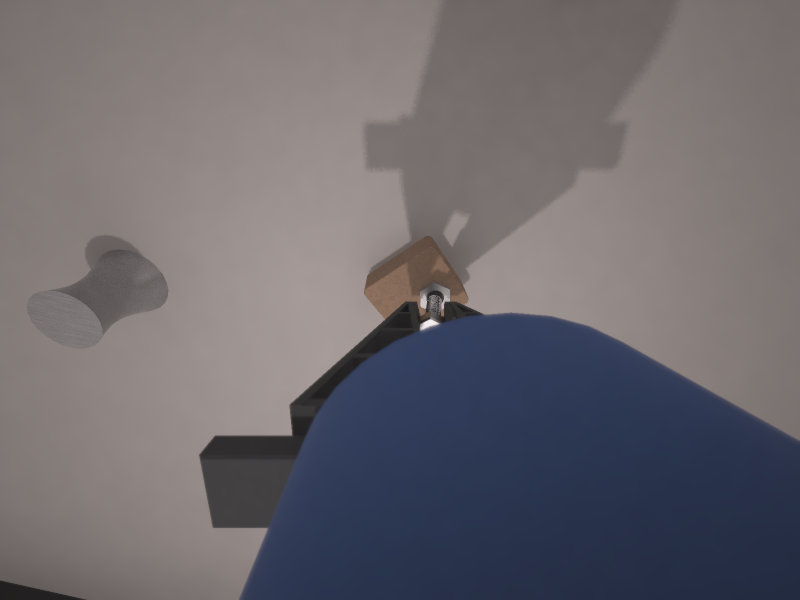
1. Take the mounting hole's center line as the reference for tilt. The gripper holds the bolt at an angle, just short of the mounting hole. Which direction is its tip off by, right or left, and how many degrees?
Right, 9 degrees
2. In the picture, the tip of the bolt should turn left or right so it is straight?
left
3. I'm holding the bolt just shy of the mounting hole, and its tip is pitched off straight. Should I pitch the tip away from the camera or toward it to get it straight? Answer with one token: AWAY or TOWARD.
TOWARD
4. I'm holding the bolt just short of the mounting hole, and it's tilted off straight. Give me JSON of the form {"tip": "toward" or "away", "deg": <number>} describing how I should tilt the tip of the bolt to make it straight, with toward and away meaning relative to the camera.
{"tip": "toward", "deg": 2}
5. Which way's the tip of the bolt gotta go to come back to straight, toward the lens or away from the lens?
Toward
